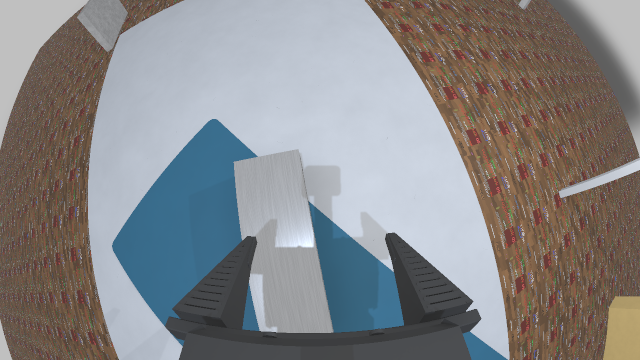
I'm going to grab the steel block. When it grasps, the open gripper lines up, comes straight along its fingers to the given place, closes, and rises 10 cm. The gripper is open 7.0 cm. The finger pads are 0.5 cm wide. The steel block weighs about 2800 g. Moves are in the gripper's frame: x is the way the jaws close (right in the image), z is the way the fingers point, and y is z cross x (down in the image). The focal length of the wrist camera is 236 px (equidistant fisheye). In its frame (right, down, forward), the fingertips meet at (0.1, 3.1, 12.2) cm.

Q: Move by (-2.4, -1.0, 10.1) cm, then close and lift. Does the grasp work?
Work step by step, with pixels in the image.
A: Open fingertips: (253, 150) and (331, 148)
Their height above the table: 3.9 cm
Way in: clear.
Between the pads: nothing. They close 0.5 cm to the side of it.
Answer: No.
